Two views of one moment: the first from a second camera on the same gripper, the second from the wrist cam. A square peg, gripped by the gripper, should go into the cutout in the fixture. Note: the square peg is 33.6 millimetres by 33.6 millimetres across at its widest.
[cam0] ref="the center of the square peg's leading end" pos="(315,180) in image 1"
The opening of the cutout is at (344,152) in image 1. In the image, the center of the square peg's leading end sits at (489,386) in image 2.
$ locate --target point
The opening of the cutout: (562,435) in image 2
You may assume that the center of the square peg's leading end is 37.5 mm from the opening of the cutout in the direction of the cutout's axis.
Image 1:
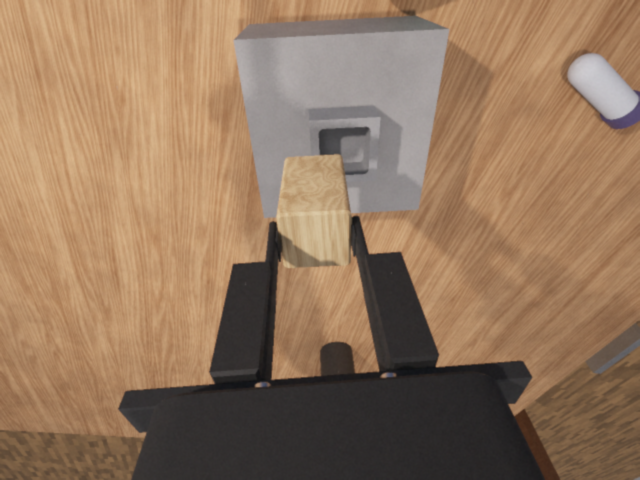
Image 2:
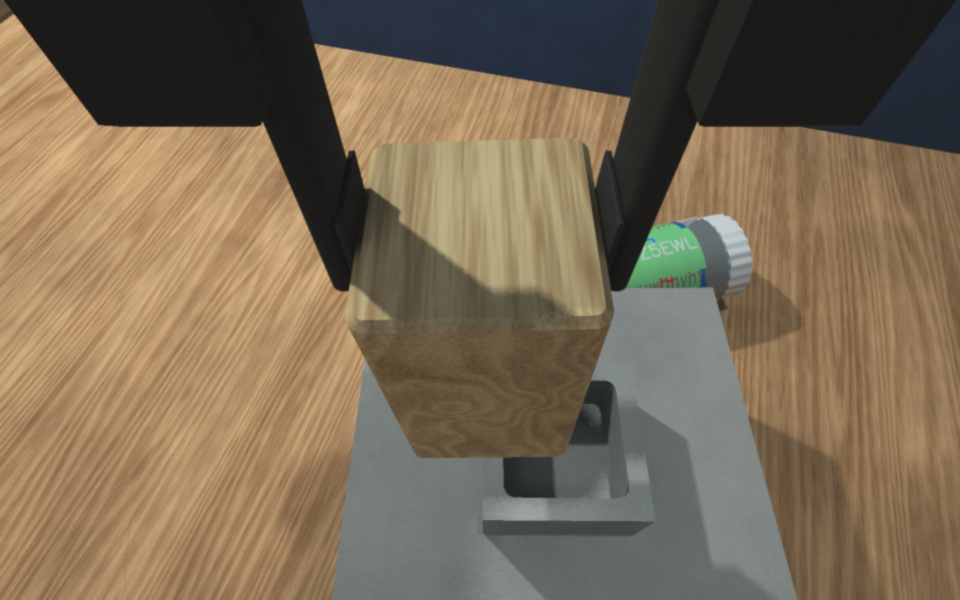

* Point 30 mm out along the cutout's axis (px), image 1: (349,172)
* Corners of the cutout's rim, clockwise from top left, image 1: (318,129), (371,126), (368,173), (320,176)
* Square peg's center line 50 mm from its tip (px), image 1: (315,230)
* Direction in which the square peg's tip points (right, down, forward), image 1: [-0.01, -0.63, 0.78]
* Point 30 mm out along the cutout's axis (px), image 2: (576,397)
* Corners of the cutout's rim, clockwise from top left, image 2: (502,380), (614,380), (630,498), (503,497)
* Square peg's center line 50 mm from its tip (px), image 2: (480,259)
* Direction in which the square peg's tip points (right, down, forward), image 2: [0.04, 0.53, 0.85]
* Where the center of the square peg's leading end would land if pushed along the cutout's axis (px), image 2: (489,435)
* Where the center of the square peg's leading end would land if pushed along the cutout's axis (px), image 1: (313,154)
